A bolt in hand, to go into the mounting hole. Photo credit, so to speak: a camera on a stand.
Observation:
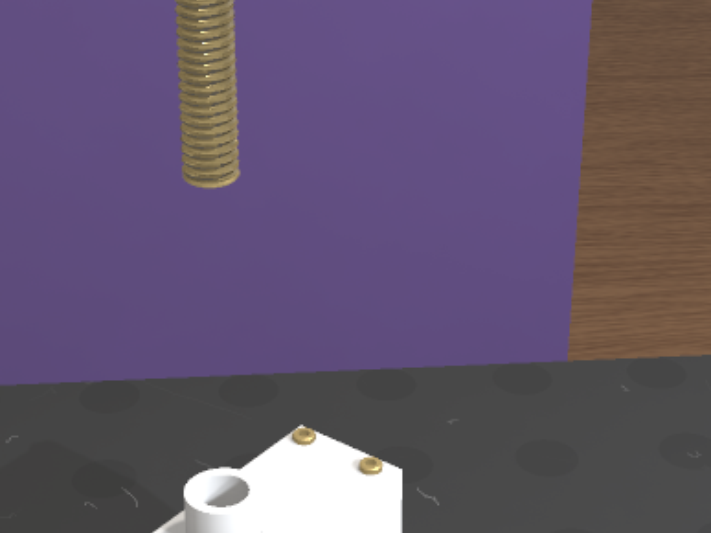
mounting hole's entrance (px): (222, 490)
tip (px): (210, 176)
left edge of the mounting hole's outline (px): (195, 491)
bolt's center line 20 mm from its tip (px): (207, 87)
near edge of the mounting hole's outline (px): (223, 507)
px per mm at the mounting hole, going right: 4.4
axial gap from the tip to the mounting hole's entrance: 79.2 mm
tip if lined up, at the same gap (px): (210, 176)
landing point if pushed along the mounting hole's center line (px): (222, 490)

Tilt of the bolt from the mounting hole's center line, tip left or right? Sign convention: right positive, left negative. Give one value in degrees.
0.0
